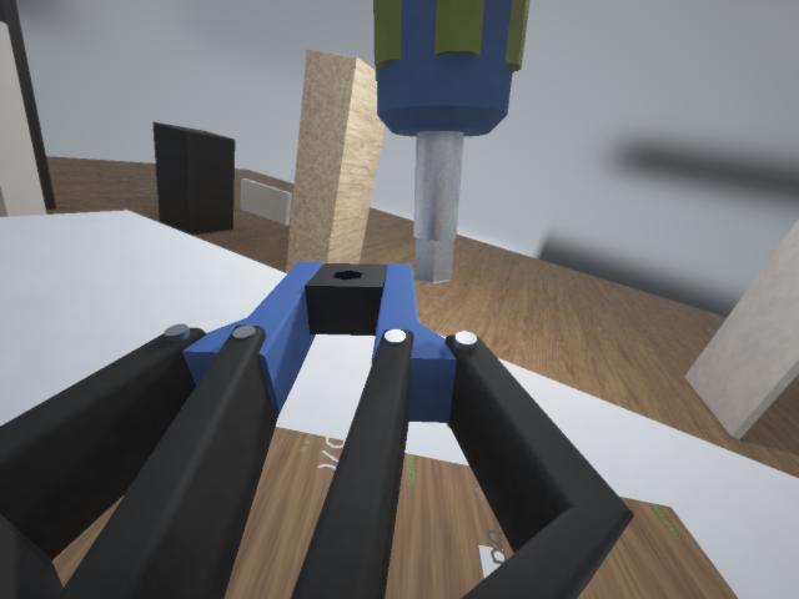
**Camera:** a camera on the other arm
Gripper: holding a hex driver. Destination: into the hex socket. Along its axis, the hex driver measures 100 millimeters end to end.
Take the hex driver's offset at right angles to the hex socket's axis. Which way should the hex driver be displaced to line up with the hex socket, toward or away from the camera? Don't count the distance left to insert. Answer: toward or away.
away
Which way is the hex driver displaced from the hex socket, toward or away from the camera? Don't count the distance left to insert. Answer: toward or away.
toward
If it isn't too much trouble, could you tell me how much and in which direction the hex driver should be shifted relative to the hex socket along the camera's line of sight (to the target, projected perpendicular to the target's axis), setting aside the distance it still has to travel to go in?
26.0 mm away from the camera
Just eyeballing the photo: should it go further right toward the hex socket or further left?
It should go further left.
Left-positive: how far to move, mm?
23.2 mm
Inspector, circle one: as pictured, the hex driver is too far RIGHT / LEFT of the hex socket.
Right
